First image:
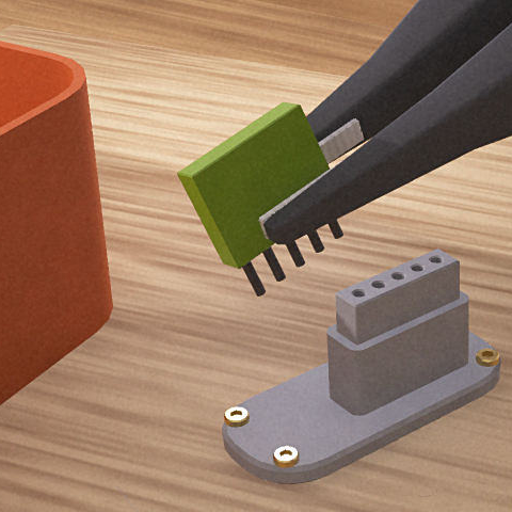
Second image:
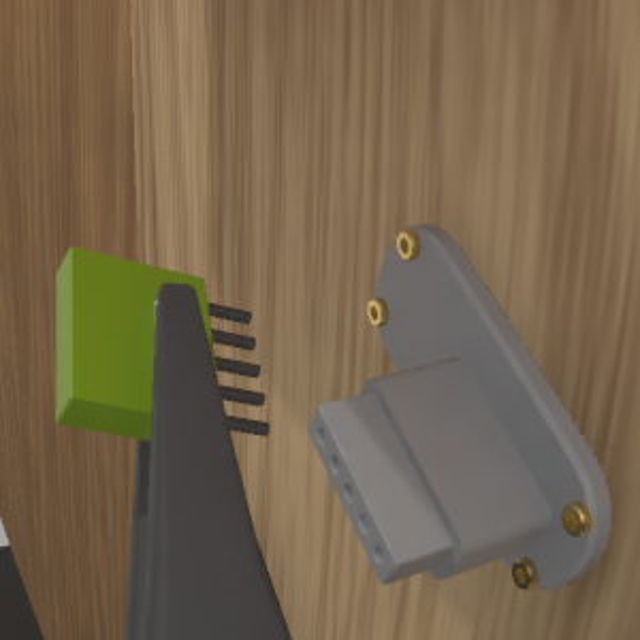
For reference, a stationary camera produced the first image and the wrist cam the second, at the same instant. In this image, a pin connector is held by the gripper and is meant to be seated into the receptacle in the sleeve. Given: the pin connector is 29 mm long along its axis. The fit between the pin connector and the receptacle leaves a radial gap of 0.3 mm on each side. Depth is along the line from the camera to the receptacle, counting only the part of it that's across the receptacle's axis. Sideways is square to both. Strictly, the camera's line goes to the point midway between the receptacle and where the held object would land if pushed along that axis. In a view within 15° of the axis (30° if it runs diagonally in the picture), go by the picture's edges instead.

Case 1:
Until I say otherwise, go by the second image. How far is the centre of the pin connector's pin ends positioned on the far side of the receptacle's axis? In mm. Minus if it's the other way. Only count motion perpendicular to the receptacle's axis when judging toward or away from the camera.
3.9

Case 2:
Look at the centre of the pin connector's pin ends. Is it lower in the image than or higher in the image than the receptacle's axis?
Higher

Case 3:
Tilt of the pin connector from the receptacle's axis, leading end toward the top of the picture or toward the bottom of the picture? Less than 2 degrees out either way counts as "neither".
Down

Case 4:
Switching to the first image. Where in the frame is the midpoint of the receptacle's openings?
(398, 275)

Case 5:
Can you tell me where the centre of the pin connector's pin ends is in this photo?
(300, 264)

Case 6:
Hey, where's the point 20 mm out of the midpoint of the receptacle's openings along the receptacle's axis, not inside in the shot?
(397, 189)

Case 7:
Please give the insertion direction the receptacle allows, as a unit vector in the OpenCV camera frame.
[0.00, 0.88, 0.47]

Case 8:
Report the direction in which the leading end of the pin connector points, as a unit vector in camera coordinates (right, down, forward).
[0.36, 0.84, 0.41]

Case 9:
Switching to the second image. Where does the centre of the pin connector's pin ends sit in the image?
(257, 371)

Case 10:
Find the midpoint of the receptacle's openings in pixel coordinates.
(349, 494)

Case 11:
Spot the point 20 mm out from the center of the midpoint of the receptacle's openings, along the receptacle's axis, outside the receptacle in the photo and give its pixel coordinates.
(218, 528)

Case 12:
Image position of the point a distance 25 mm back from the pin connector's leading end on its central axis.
(93, 337)

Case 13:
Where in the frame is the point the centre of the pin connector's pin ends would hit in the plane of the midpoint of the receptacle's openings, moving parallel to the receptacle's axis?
(305, 361)

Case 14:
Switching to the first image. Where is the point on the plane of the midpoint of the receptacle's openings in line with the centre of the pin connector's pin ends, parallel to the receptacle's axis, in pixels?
(302, 297)

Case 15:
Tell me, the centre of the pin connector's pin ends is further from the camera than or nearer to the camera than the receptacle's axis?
Nearer
